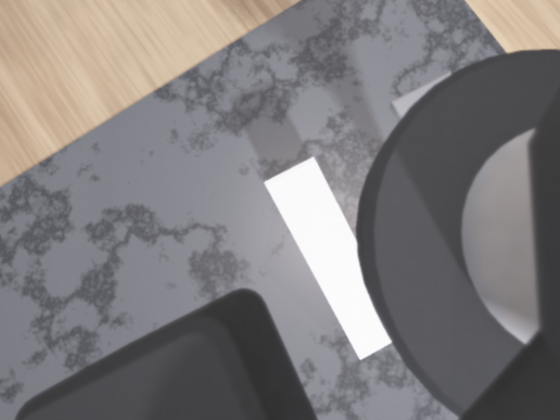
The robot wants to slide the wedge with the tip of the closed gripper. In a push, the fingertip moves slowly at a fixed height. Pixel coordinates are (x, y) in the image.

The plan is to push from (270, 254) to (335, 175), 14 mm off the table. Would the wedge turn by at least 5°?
Yes.
